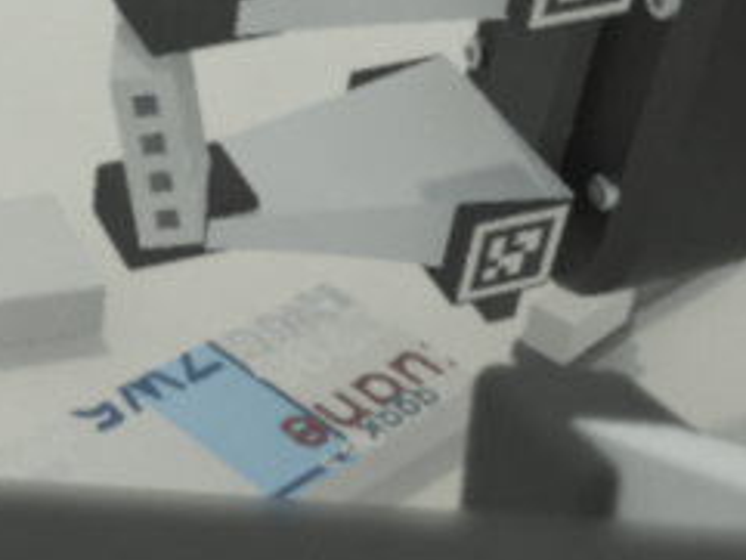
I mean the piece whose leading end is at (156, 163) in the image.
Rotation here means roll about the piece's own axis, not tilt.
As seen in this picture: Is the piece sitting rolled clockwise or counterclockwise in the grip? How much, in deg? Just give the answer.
counterclockwise, 14.3°

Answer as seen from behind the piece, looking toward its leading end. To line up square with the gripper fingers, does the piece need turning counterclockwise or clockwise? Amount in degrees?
counterclockwise, 14.3°
